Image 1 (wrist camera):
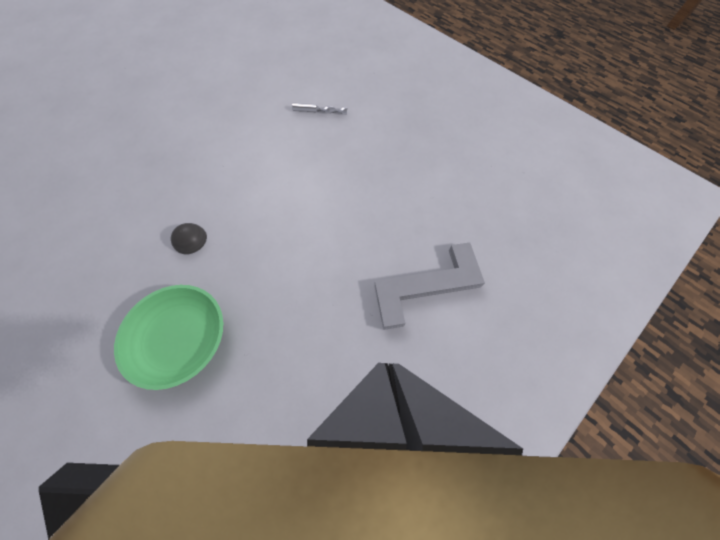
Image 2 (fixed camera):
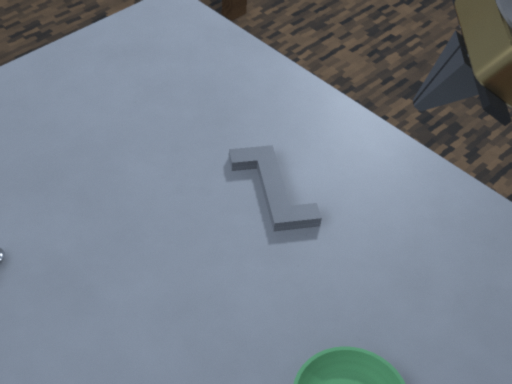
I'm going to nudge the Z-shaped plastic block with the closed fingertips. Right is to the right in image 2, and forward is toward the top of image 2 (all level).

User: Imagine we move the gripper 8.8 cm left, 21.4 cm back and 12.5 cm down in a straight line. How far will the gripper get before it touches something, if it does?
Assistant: All the way
